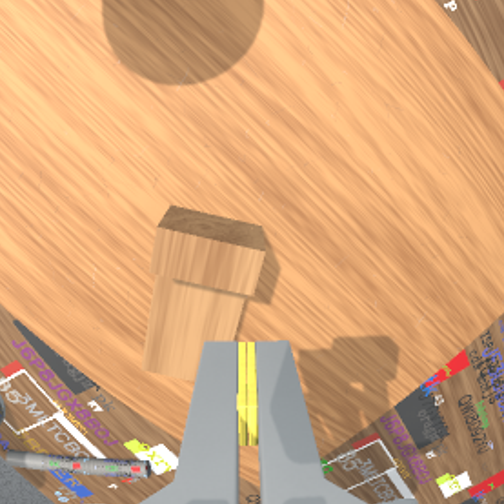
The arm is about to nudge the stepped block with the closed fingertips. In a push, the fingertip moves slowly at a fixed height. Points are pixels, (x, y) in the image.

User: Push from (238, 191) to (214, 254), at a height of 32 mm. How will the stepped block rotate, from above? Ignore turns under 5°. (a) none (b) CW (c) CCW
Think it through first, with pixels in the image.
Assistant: In the image, it goes mostly down.
The center of mass is at (201, 283). Projected to the push's height, it's at (198, 297).
The push's line passes through the center of mass.
Pushing down, through the center of mass, slides it with almost no turn.
Answer: a
